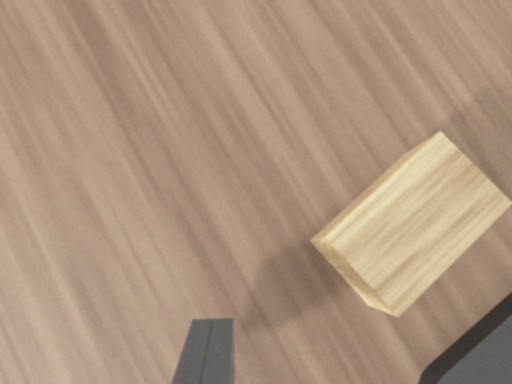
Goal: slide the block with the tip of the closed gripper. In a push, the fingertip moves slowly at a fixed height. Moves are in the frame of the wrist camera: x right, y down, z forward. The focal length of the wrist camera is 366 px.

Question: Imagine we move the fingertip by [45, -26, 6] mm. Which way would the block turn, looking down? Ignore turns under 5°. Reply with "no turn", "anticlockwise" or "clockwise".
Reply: no turn
